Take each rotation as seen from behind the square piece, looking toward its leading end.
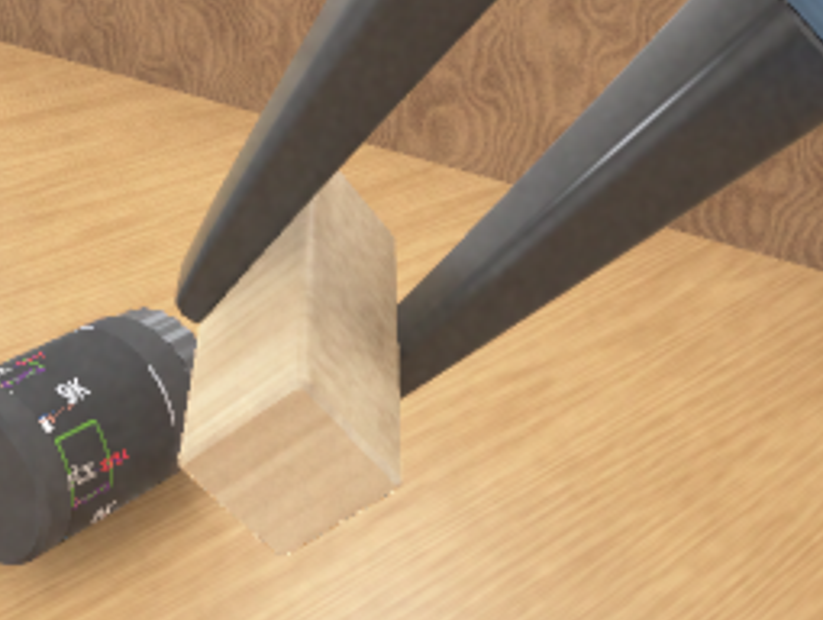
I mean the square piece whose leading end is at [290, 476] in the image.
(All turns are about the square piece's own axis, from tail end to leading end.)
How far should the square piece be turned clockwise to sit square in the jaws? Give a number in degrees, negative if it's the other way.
11.0

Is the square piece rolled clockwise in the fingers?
No
